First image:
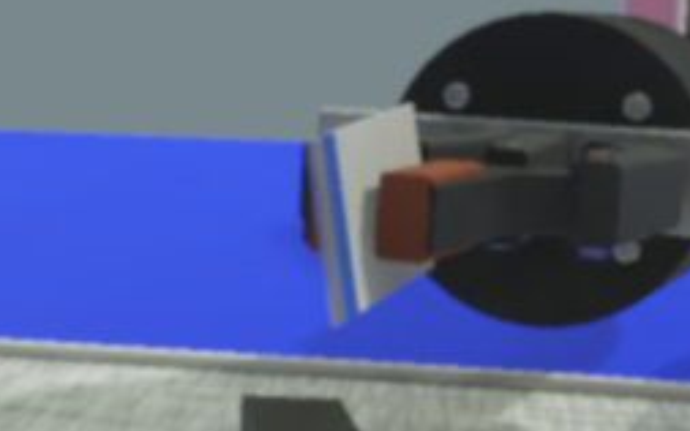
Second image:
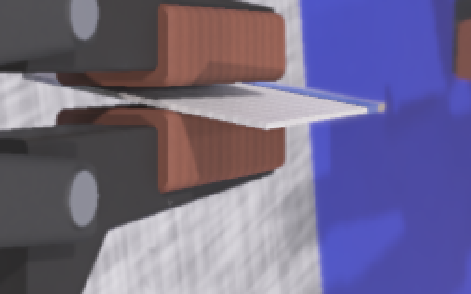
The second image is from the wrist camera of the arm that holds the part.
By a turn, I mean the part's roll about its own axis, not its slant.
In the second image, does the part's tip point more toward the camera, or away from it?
Away
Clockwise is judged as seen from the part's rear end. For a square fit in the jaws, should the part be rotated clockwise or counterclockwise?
Counterclockwise
